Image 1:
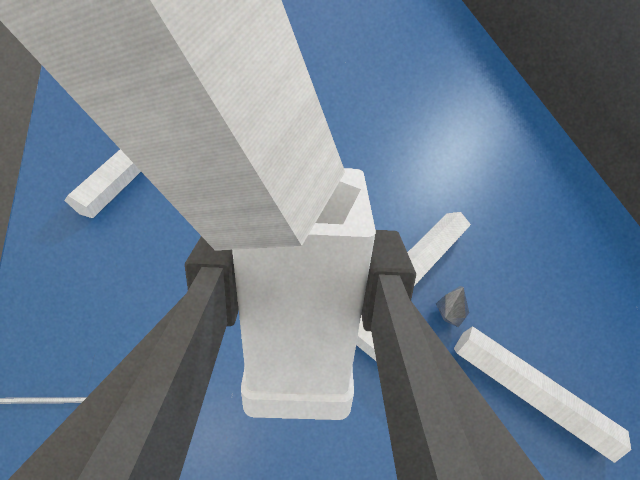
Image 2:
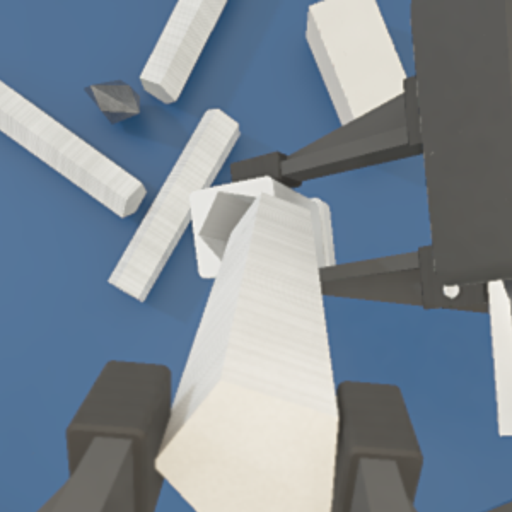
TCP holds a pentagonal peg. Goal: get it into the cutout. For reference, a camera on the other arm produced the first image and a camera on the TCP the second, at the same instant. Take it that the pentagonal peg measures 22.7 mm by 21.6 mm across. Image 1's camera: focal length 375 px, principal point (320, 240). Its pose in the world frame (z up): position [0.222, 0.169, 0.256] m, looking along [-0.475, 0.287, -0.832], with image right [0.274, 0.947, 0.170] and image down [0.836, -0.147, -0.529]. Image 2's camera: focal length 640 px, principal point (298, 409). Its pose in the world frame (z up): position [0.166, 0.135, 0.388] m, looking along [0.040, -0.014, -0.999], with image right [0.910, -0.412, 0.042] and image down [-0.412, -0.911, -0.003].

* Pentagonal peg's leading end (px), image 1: (272, 197)
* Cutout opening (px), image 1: (305, 195)
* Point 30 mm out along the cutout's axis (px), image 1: (311, 23)
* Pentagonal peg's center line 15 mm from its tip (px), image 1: (223, 117)
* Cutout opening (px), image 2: (234, 228)
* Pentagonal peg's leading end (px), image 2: (274, 234)
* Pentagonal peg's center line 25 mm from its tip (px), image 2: (272, 259)
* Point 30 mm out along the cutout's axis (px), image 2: (187, 215)
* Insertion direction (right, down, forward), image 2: [0.30, -0.15, 0.94]
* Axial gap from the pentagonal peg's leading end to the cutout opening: 7.7 mm
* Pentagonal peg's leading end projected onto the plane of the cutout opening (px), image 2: (283, 237)
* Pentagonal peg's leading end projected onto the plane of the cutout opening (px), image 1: (273, 237)
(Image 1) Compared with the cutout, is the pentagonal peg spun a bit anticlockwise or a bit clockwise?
clockwise
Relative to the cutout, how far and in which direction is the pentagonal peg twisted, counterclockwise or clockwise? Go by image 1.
It's twisted 12° clockwise.
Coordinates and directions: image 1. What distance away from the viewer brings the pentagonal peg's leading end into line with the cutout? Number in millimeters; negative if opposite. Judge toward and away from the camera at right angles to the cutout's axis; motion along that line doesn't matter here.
14.3
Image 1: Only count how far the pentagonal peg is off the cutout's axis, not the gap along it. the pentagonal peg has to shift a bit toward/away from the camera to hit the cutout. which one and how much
away, 14.3 mm
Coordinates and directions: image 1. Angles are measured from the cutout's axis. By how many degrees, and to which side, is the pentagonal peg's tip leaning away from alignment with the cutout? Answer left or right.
22 degrees, right
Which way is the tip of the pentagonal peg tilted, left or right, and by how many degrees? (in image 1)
Right, 22 degrees
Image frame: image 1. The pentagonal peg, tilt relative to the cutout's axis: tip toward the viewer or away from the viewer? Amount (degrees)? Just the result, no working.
15 degrees away
